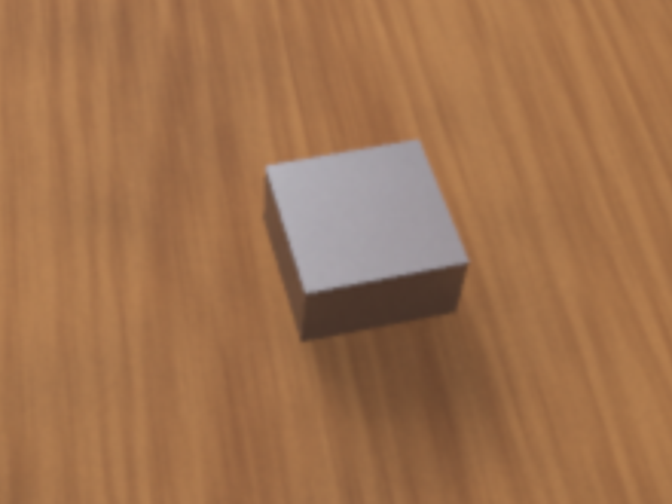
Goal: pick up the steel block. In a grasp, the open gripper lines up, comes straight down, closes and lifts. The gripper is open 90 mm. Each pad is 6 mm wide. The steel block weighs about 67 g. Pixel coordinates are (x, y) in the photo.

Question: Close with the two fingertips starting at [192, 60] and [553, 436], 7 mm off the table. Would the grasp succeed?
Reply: Yes.
